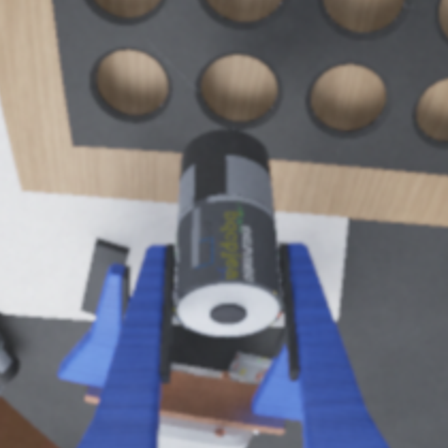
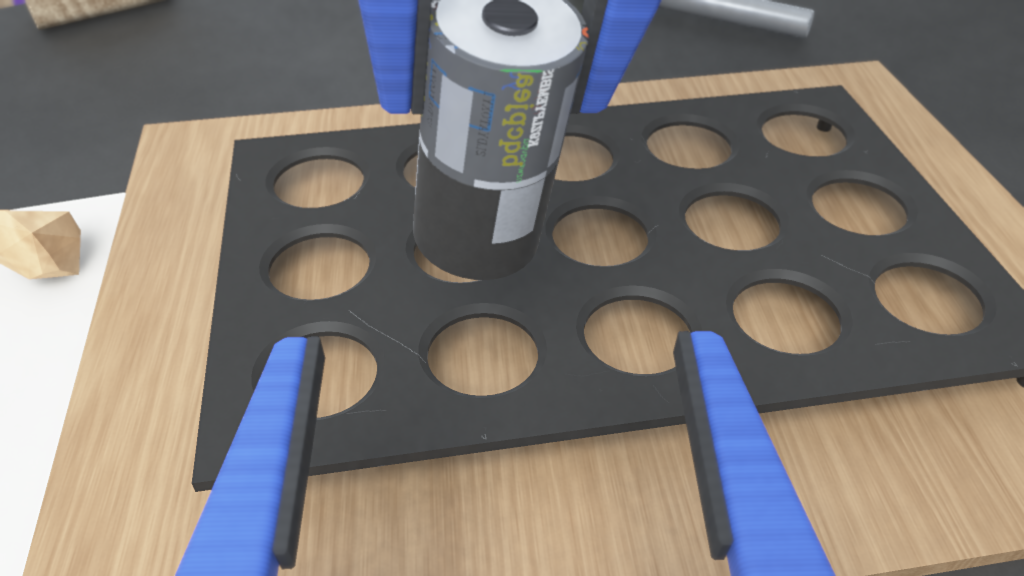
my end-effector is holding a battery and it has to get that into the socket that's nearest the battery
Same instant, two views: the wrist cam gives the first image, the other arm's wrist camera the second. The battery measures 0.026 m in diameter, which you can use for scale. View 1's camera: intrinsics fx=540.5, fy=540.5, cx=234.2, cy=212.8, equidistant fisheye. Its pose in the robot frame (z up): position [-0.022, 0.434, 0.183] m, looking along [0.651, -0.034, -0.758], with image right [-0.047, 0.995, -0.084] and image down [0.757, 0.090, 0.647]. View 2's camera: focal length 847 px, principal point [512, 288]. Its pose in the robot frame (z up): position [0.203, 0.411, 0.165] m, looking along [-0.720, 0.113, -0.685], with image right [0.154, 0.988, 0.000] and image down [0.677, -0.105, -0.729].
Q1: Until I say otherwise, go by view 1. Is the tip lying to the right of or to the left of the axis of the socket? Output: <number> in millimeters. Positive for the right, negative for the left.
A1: 0
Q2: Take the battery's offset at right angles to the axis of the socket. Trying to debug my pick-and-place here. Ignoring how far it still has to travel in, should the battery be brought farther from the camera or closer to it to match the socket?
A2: Closer
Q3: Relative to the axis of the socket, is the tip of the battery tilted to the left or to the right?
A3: Left
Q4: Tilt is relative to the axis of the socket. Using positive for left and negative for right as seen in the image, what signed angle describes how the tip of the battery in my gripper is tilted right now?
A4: 8°
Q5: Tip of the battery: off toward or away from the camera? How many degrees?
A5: Toward, 8°
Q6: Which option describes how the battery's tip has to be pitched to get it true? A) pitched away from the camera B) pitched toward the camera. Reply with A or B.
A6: A
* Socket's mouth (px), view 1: [238, 92]
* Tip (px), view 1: [225, 162]
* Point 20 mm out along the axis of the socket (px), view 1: [233, 121]
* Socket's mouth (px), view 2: [482, 347]
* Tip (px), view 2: [476, 232]
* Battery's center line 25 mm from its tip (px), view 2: [490, 139]
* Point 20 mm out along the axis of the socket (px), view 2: [480, 286]
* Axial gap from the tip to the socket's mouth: 38 mm
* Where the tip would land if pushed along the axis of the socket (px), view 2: [480, 357]
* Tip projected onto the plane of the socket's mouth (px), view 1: [235, 100]
